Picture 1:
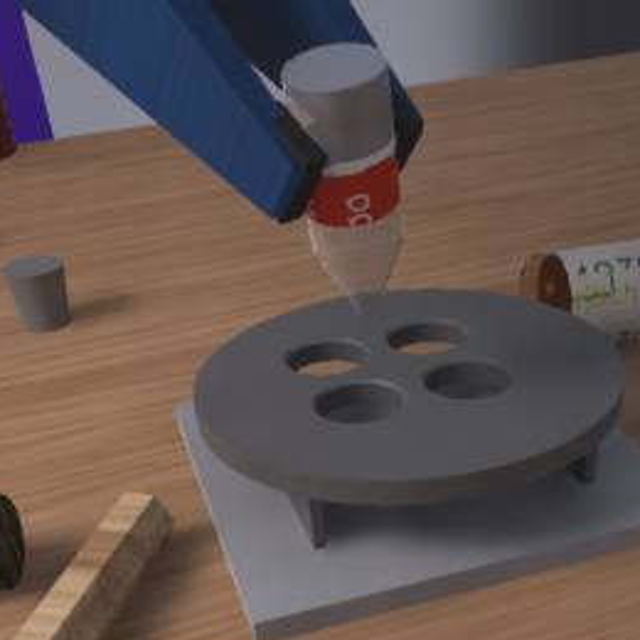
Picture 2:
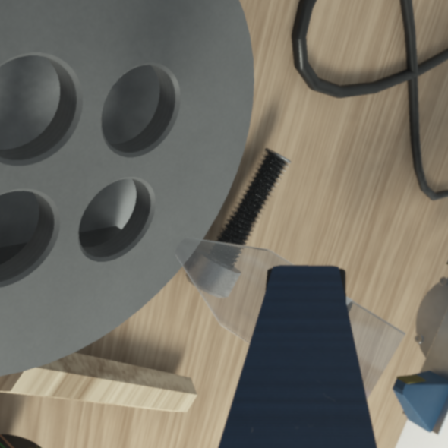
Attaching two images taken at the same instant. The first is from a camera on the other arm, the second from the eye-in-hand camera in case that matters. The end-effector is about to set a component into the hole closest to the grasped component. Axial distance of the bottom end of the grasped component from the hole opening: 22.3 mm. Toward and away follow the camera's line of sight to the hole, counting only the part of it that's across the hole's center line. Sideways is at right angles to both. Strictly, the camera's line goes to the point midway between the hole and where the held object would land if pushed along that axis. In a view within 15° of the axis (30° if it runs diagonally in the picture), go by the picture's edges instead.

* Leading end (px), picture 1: [367, 308]
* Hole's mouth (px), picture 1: [359, 400]
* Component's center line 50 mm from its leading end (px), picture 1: [336, 89]
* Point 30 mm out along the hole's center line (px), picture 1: [350, 280]
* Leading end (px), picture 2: [182, 246]
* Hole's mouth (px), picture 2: [118, 220]
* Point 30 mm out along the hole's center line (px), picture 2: [204, 276]
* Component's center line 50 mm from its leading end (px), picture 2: [365, 363]
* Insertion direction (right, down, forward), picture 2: [-0.80, -0.43, 0.43]
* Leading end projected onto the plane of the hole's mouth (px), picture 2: [119, 206]
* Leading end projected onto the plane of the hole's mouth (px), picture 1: [373, 395]

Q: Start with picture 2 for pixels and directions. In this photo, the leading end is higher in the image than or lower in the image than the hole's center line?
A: Higher

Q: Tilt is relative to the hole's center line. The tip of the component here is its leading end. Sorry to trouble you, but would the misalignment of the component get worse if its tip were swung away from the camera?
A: No

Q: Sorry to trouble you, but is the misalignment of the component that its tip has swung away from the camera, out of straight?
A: No

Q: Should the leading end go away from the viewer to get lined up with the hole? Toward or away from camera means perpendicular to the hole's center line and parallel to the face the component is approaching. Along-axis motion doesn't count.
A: Yes

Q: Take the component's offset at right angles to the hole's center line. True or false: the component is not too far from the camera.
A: True

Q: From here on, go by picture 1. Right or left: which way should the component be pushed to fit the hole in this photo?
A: It should be pushed to the left.

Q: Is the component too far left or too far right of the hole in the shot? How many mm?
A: Right, 3.6 mm
